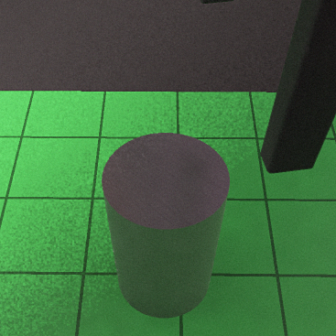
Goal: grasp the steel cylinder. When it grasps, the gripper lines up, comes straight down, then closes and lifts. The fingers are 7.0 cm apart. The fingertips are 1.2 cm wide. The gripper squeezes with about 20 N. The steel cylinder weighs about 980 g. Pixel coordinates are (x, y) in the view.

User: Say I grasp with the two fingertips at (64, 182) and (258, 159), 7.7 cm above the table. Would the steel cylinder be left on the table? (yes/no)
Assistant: yes
